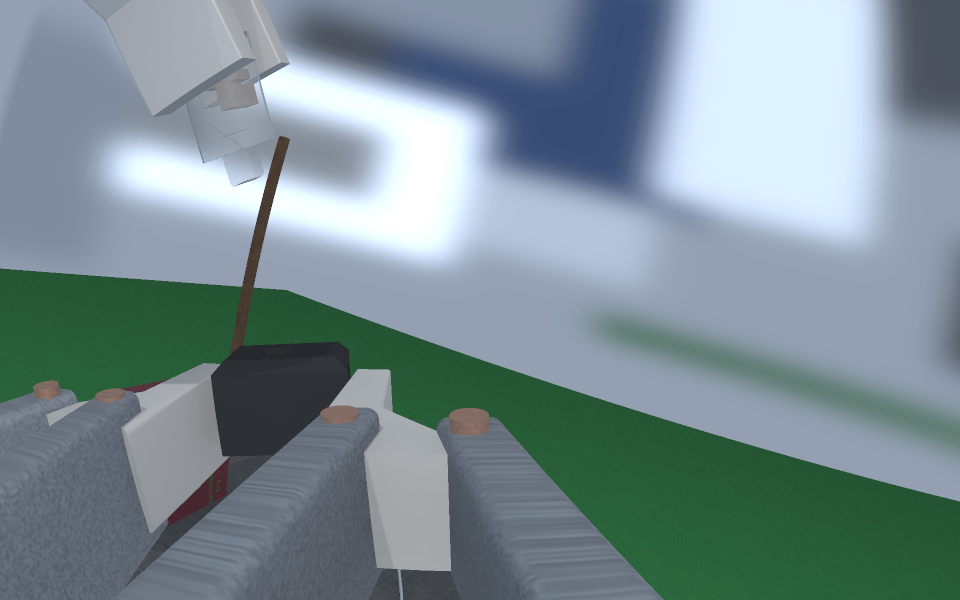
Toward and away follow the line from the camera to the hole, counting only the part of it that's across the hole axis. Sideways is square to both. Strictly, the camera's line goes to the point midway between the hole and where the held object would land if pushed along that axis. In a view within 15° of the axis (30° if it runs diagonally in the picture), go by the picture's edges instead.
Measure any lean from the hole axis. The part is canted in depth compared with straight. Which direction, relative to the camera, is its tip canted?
Away from the camera

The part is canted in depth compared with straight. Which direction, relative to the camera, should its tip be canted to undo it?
Toward the camera

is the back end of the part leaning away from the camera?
no

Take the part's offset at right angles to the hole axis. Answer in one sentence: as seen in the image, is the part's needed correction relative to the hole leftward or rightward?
Its needed correction is rightward.

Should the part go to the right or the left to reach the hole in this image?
The right

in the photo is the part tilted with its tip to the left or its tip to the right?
right

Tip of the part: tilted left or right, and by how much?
Right by 18°

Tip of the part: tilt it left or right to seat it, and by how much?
Left by 18°

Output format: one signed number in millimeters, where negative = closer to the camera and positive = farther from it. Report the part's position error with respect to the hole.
-3

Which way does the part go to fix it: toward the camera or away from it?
Away from the camera, 3 mm.
